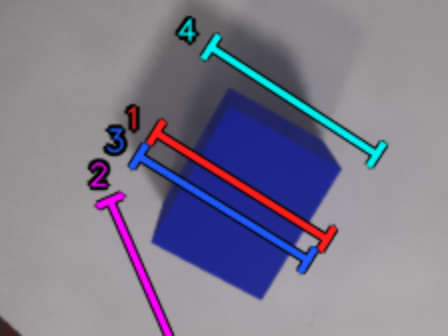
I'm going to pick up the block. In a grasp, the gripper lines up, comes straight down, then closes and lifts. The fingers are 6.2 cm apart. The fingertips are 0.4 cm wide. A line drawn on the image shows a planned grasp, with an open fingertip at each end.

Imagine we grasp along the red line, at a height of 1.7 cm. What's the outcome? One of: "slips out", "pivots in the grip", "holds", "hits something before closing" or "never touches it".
holds
